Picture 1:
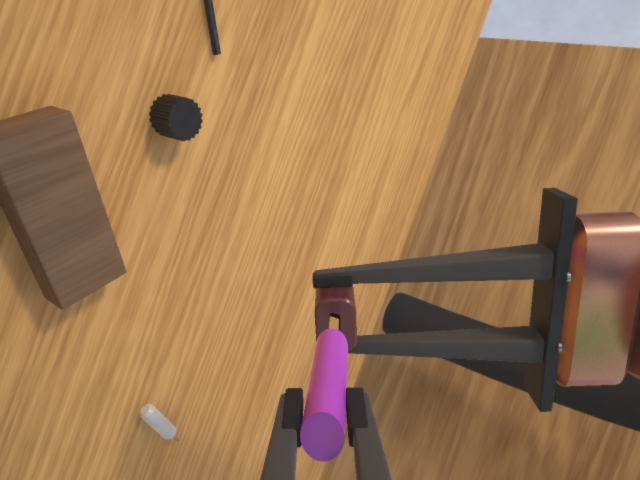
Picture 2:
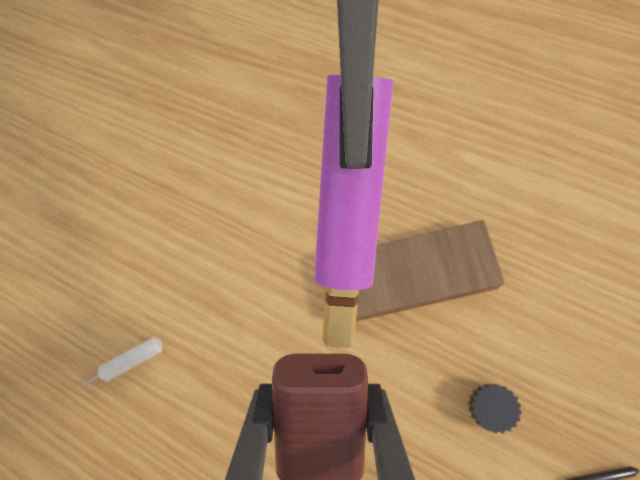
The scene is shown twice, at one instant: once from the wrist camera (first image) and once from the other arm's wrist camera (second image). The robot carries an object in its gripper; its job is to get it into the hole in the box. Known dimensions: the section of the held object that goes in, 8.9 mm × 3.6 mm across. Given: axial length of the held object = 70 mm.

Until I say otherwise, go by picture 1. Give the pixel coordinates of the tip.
(334, 326)

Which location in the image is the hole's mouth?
(335, 322)

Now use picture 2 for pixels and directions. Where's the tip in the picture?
(337, 344)

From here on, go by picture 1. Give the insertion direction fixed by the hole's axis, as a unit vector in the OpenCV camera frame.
[0.01, -0.32, 0.95]

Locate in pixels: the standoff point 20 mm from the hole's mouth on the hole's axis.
(336, 347)

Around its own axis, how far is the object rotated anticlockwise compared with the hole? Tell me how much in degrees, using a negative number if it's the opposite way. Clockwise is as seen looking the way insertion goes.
-2.1

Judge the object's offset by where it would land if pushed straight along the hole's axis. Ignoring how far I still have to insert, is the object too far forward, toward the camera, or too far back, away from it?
It's too far forward.

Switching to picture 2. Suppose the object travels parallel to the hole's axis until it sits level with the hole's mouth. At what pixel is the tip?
(337, 368)

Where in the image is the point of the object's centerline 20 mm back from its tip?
(343, 276)

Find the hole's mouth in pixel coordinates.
(327, 368)

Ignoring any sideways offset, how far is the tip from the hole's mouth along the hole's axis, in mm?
8 mm

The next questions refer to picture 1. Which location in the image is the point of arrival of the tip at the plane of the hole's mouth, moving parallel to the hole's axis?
(334, 317)

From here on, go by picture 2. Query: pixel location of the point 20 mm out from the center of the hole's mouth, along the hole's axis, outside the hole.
(328, 305)

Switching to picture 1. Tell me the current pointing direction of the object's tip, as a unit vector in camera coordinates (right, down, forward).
[0.08, -0.26, 0.96]

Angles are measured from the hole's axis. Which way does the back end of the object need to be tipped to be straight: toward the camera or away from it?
The back end needs to be tipped away from the camera.

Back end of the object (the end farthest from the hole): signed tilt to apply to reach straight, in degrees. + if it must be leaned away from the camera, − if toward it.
3.7°
